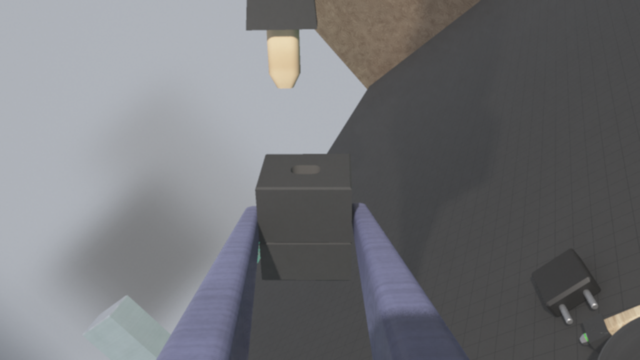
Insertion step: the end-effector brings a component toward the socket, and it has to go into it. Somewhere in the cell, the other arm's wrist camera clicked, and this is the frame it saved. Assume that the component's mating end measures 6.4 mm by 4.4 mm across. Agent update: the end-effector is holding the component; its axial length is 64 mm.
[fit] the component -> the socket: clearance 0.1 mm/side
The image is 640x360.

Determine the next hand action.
Shift the component 3.6 mm right and 1.6 mm farther from the camera. Then slide it straight in.
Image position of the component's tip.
(285, 86)
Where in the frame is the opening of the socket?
(305, 169)
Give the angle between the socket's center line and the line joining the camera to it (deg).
65°
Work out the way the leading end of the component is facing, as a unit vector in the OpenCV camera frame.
[0.02, 0.90, 0.44]
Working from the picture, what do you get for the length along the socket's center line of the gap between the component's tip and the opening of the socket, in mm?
19.7 mm
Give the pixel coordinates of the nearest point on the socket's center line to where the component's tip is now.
(302, 84)
